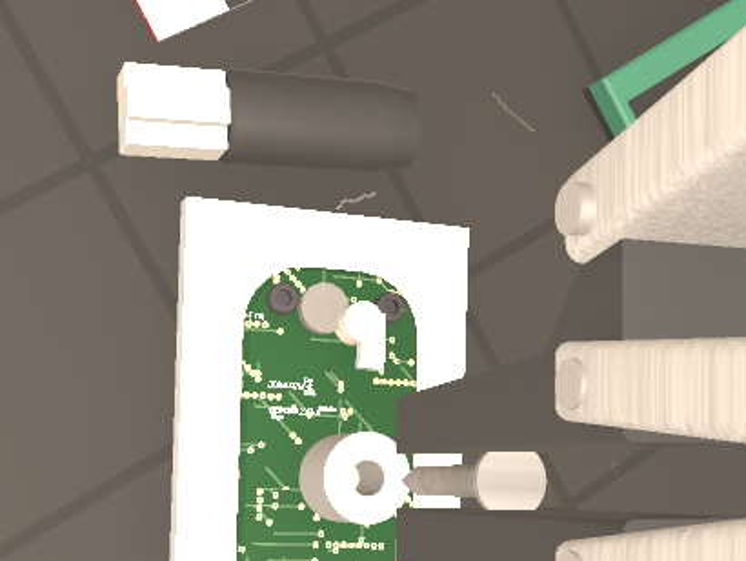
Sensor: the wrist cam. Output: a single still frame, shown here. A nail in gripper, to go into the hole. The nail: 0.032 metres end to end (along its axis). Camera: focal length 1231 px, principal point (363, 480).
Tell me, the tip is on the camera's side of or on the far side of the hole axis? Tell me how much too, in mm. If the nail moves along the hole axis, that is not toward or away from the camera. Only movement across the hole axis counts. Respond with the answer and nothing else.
Far side, 1.0 mm

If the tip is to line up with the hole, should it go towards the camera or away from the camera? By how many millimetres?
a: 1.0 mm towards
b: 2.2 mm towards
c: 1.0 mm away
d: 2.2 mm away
a

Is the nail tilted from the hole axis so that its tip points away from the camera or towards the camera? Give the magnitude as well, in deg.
0 degrees

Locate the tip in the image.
(404, 480)

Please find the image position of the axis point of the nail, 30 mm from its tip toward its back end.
(502, 480)

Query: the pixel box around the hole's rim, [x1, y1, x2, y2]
[350, 459, 384, 496]

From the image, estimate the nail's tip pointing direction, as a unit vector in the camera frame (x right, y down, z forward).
[-0.34, 0.00, 0.94]

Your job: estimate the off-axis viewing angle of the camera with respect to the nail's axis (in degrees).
22 degrees

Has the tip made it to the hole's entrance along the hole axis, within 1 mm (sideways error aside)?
No

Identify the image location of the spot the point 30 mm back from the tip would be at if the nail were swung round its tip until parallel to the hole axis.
(502, 480)

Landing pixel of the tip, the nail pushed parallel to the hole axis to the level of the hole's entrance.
(374, 480)

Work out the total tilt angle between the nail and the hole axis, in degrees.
0 degrees
